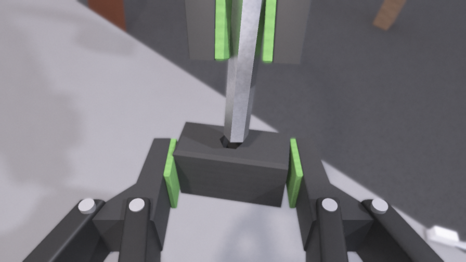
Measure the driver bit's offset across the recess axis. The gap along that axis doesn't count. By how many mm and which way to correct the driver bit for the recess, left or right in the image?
1.5 mm left
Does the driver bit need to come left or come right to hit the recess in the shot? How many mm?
Left, 1.5 mm
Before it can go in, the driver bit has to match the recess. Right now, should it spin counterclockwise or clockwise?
clockwise
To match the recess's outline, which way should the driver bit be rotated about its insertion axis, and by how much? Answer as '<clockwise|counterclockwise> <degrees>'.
clockwise 13
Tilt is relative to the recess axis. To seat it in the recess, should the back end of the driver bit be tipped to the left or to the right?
left
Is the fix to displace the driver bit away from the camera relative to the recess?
Yes
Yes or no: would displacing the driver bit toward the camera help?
No
